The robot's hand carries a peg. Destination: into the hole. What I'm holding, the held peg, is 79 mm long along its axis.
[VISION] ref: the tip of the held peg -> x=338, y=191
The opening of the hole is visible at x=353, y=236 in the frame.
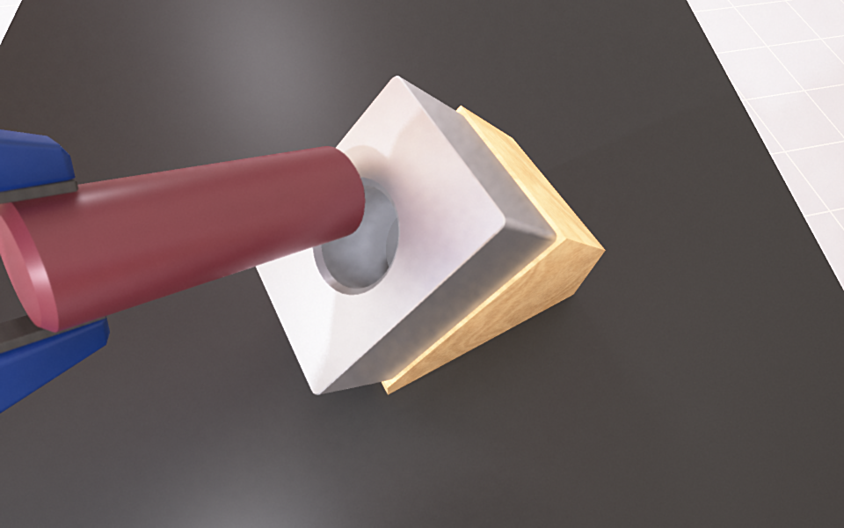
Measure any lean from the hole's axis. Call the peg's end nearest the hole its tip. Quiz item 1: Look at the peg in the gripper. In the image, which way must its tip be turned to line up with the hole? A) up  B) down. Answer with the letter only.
B
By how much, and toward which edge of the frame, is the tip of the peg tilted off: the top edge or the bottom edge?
21.6° toward the top edge
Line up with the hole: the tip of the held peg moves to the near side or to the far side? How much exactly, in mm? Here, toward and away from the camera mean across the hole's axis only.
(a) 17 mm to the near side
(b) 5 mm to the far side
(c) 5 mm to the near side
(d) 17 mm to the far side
c
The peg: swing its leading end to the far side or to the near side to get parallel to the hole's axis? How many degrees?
Far side, 3.4°
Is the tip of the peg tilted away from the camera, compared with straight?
No
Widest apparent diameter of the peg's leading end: 78 px
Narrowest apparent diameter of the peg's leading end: 48 px
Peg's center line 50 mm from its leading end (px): x=172, y=231
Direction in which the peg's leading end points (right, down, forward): [0.65, -0.29, 0.71]
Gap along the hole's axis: 4 mm
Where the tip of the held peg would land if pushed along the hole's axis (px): x=348, y=193
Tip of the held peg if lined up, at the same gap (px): x=342, y=234
